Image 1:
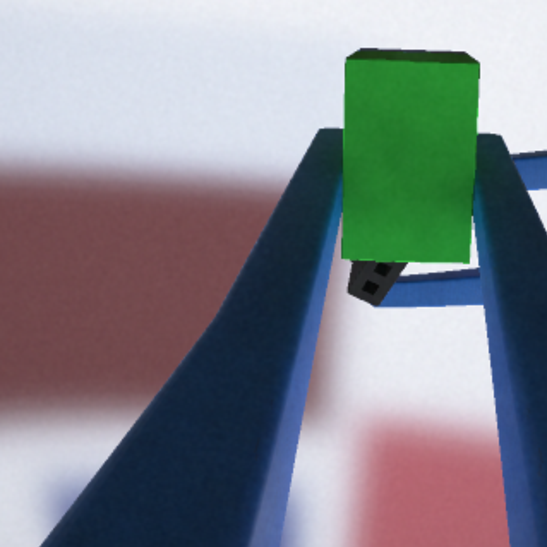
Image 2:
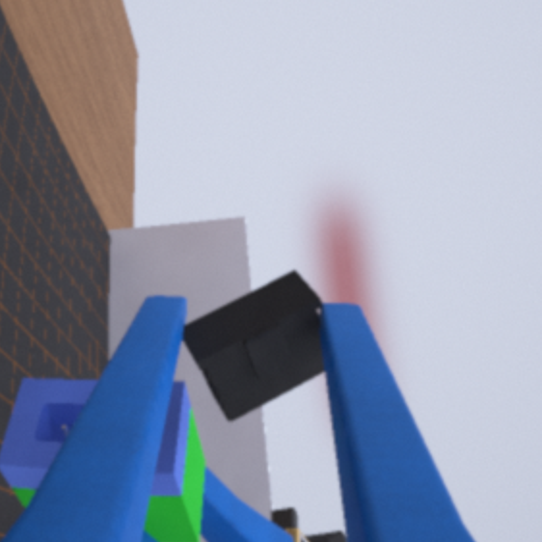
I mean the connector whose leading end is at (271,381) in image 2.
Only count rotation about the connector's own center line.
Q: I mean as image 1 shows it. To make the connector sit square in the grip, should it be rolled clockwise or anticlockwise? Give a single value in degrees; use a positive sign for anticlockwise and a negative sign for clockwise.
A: +27
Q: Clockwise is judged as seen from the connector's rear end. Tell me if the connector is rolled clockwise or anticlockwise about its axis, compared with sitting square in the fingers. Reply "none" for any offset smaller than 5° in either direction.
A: anticlockwise
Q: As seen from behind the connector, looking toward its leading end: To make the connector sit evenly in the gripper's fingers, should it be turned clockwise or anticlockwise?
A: clockwise
